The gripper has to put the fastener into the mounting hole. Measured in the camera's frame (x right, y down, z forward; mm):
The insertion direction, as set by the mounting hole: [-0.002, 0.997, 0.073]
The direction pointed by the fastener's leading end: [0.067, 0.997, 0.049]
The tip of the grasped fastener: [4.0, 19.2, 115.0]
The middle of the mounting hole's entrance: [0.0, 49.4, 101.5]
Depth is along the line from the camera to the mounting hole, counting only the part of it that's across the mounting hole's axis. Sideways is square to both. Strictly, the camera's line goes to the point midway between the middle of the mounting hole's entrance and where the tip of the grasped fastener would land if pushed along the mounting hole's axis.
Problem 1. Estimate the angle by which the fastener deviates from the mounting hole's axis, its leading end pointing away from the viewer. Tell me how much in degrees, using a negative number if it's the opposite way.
-1
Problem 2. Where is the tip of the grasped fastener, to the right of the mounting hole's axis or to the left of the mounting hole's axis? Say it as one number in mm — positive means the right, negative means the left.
4
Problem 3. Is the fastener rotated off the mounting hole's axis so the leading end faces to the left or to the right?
right
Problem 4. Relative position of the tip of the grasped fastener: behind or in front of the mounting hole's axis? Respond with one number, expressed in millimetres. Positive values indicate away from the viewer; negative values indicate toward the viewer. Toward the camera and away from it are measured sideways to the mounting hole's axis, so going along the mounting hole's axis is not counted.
16
